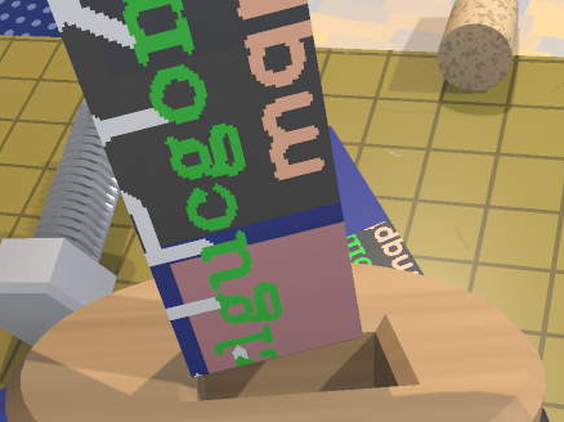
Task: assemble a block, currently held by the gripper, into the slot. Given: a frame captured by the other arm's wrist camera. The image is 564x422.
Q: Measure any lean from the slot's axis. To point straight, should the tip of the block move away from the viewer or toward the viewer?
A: toward
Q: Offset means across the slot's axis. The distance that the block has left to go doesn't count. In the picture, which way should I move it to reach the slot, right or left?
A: right
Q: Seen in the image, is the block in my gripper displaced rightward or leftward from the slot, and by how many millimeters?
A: Leftward, 2.6 mm
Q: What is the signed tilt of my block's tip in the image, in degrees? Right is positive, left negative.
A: 10°
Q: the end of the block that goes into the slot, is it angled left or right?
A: right
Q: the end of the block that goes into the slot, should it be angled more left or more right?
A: left
